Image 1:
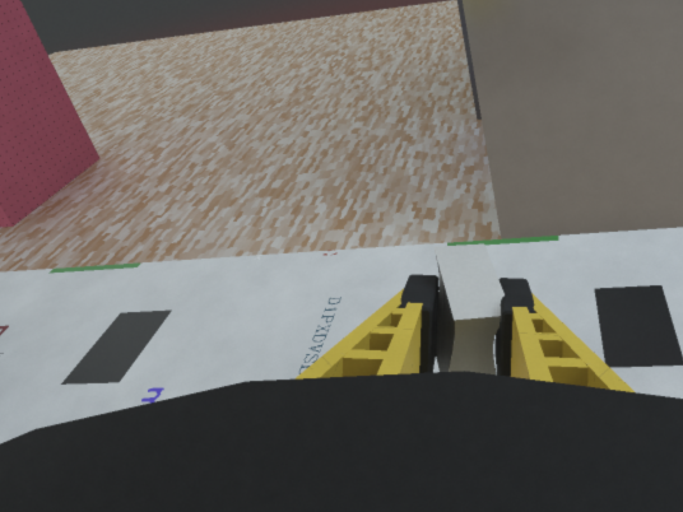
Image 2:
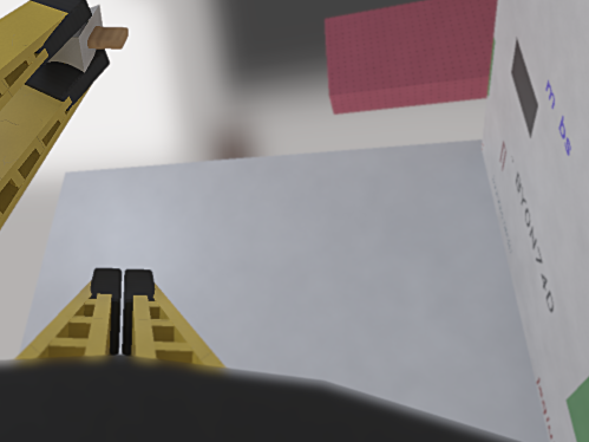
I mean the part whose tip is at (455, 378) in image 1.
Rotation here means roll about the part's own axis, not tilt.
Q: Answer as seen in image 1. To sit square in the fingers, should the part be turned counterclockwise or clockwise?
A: clockwise
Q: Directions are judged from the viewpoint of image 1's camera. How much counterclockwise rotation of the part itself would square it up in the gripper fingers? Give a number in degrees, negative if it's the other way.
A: -15
